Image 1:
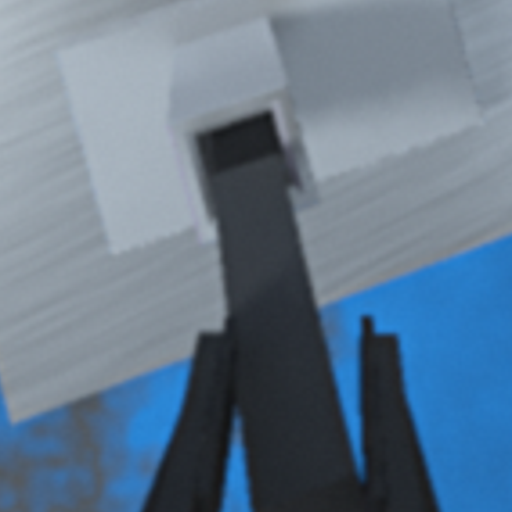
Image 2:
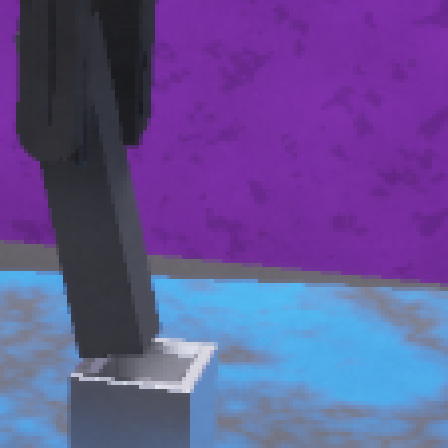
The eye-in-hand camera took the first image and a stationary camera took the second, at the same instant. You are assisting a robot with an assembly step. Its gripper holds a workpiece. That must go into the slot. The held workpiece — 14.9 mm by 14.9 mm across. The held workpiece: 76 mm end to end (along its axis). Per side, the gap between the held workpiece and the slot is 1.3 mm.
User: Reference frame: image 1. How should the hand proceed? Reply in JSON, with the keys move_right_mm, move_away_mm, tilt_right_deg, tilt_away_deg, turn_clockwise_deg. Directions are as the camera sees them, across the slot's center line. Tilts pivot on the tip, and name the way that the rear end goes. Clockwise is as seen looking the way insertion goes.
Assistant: {"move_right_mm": -0.8, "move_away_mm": -5.5, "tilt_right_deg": -2, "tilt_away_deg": -11, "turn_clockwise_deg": -1}
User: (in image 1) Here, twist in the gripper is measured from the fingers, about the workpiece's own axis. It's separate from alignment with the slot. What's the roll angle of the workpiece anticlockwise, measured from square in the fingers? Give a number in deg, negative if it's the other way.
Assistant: 14
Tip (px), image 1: [253, 195]
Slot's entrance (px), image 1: [244, 164]
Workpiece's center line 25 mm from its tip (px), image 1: [268, 276]
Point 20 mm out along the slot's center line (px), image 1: [250, 204]
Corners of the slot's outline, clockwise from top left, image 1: [194, 138], [273, 111], [295, 189], [216, 217]
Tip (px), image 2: [120, 343]
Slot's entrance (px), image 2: [144, 359]
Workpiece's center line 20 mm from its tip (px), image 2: [103, 261]
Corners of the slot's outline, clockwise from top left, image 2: [115, 340], [192, 349], [174, 380], [96, 369]
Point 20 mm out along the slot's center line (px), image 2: [145, 277]
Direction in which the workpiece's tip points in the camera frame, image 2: [0.23, 0.95, 0.23]
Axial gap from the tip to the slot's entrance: 3 mm
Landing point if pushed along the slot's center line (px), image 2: [120, 356]
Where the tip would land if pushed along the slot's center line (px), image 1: [252, 188]
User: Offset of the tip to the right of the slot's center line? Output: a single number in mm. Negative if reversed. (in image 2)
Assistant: -5
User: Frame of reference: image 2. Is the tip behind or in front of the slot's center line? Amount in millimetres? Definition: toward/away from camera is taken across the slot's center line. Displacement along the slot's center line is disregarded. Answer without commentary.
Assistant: 1 mm behind
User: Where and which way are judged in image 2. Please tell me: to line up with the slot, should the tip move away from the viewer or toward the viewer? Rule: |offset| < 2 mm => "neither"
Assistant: neither
